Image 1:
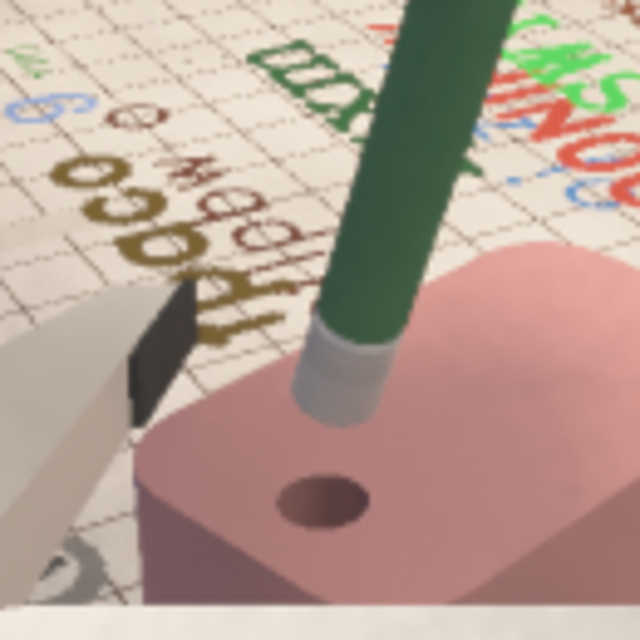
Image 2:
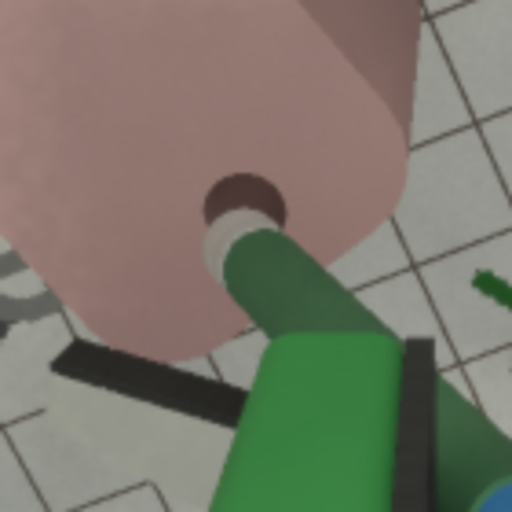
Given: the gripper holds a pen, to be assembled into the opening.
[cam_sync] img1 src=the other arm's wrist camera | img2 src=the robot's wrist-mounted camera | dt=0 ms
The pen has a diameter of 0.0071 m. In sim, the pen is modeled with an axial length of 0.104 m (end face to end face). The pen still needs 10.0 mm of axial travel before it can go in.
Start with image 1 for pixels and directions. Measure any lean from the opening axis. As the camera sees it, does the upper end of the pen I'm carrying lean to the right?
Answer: Yes
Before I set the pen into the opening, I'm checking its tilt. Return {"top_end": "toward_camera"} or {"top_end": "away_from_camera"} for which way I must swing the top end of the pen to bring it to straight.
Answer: {"top_end": "away_from_camera"}
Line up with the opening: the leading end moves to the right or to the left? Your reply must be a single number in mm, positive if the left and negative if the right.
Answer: 1
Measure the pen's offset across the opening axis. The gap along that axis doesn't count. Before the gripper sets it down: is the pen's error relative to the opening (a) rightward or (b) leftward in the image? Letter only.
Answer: a
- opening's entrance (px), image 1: (323, 501)
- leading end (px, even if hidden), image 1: (332, 400)
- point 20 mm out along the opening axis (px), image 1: (318, 288)
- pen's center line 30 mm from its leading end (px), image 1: (425, 116)
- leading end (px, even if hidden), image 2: (240, 246)
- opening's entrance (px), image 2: (245, 212)
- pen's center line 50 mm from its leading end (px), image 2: (373, 380)
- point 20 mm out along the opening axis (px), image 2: (224, 303)
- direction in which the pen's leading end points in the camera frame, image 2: [-0.27, -0.24, 0.93]
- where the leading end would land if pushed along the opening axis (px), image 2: (250, 203)
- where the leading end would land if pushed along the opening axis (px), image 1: (334, 504)
